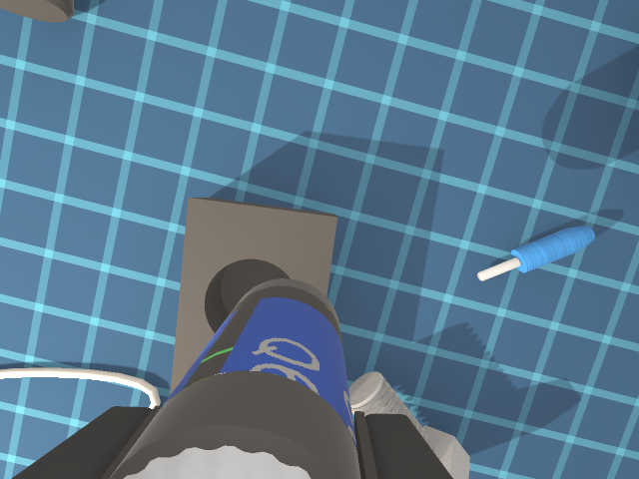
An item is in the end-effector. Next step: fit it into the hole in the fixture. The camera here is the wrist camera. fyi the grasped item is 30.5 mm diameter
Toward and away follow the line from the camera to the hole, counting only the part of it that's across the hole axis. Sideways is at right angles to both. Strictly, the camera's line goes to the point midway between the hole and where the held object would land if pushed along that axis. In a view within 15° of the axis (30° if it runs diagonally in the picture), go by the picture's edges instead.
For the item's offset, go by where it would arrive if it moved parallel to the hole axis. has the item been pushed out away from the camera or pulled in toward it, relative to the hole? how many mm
pulled in toward the camera, 9.4 mm
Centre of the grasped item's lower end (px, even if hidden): (285, 329)
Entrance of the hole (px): (252, 306)
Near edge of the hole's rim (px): (270, 263)
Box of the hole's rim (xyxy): [204, 259, 299, 351]
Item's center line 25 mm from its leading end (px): (274, 373)
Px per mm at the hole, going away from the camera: 2.6
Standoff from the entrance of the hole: 33.9 mm
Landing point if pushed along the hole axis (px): (293, 297)
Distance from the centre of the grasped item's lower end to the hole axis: 15.9 mm
